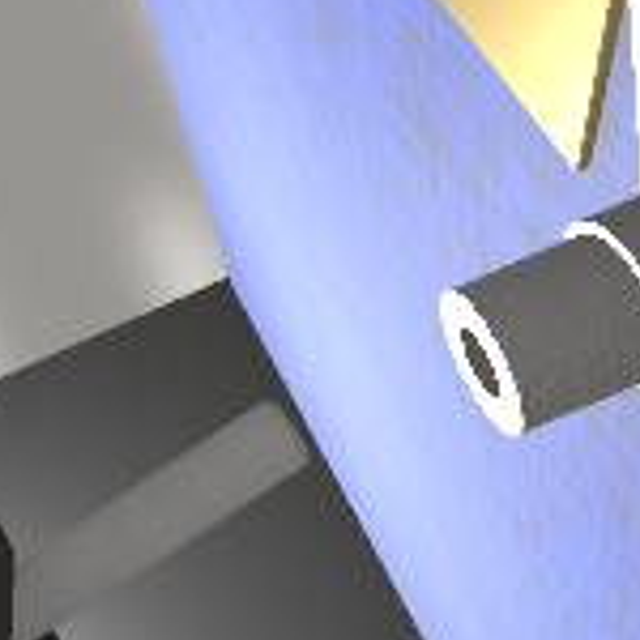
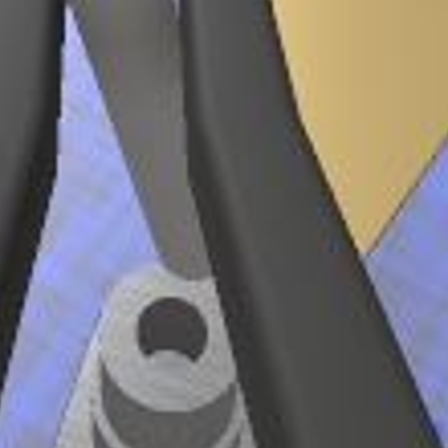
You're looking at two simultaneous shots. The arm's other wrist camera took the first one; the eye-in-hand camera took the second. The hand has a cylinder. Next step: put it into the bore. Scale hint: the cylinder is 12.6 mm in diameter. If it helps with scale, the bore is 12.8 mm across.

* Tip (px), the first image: [293, 427]
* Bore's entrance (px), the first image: [479, 363]
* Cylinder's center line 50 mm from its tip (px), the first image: [47, 588]
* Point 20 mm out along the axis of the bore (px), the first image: [366, 412]
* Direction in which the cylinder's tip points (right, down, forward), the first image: [0.81, -0.56, -0.15]
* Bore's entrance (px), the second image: [171, 332]
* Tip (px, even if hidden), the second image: [197, 246]
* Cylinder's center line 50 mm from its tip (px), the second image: [138, 54]
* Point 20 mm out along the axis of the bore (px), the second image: [175, 278]
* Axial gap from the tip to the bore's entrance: 32.3 mm
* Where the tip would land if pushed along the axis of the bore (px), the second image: [188, 337]
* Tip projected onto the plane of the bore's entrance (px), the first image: [476, 349]

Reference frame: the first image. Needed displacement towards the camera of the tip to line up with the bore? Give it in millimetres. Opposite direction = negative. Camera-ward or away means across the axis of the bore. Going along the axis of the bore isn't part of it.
-2.1

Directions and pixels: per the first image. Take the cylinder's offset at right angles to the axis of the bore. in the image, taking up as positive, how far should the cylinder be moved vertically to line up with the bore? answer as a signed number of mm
-2.4 mm

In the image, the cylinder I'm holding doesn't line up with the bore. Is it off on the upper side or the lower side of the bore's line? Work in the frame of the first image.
upper

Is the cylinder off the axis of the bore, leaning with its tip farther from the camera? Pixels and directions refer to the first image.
No

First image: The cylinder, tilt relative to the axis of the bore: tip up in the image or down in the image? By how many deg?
Up, 10°
